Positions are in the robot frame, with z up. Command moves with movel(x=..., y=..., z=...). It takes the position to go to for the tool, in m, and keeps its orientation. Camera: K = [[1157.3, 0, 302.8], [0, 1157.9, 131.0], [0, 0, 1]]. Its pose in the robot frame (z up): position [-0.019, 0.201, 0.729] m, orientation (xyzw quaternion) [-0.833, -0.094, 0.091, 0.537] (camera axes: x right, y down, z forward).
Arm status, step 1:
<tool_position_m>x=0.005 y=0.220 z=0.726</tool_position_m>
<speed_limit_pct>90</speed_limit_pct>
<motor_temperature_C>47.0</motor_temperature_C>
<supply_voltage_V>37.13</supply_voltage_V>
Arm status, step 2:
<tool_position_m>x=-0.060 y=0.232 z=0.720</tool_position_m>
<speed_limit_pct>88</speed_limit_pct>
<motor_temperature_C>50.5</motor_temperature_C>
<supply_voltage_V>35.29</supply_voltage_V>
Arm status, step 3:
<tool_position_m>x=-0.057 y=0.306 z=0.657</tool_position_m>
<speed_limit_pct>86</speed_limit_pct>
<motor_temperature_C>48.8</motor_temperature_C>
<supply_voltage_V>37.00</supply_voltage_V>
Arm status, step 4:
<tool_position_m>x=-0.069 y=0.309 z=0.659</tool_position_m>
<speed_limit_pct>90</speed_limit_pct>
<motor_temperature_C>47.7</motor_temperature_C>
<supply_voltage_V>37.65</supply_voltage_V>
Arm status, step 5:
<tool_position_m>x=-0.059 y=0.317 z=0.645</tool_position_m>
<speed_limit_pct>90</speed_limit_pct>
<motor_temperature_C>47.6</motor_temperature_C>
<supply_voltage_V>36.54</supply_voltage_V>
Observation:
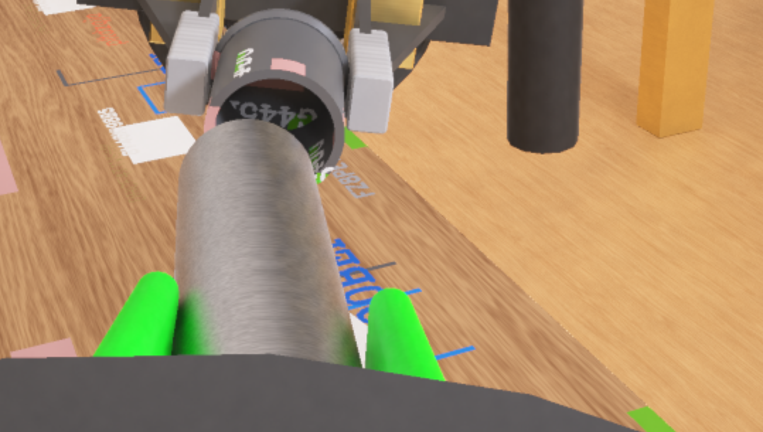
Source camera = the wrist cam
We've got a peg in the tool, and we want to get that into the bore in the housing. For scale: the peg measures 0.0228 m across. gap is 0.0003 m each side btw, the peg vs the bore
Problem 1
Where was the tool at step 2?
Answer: x=-0.060 y=0.232 z=0.720
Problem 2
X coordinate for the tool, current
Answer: -0.059
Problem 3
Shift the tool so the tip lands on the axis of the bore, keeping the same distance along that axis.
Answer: movel(x=-0.056, y=0.318, z=0.640)
